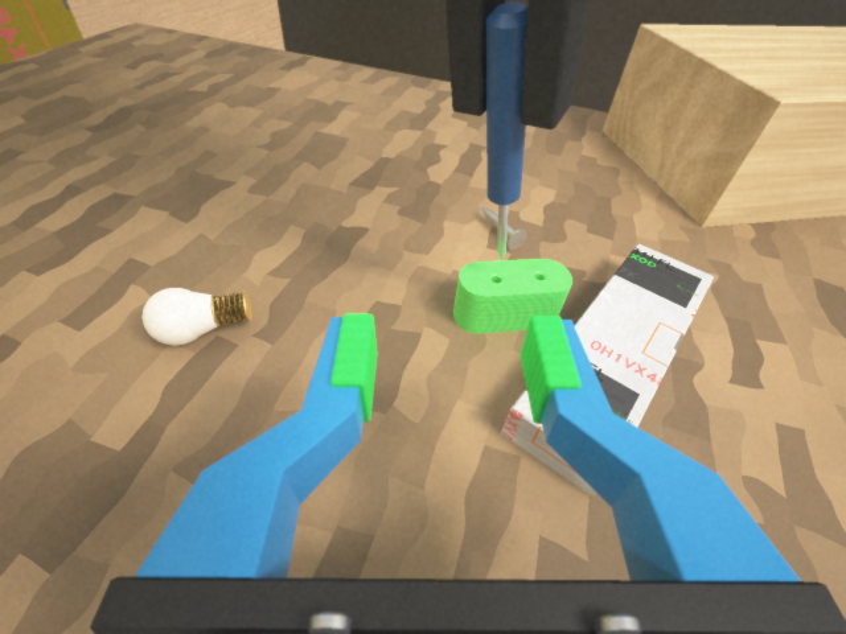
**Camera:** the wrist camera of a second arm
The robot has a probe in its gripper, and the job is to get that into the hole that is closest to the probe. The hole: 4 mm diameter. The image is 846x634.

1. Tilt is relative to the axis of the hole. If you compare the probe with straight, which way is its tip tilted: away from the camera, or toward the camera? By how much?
Away from the camera, 9 degrees

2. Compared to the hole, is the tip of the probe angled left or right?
Right.

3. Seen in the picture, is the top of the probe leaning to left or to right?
left

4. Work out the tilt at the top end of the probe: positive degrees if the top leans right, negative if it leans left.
-8°
